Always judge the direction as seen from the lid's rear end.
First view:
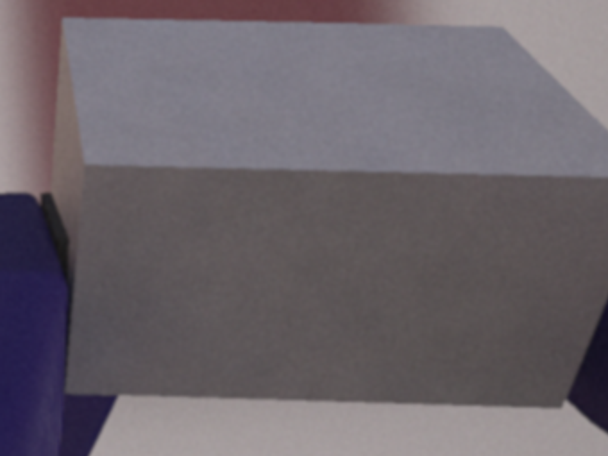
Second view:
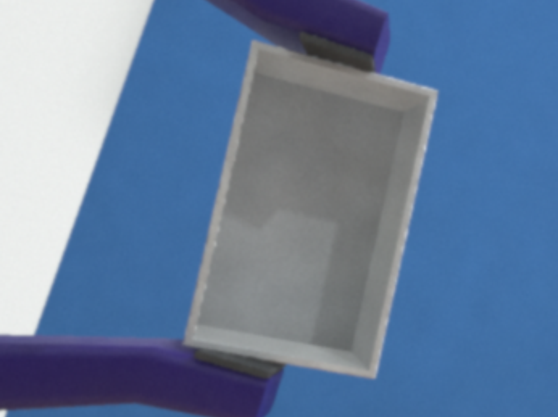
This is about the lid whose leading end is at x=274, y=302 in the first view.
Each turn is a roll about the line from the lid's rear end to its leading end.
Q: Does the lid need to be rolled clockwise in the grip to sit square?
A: No
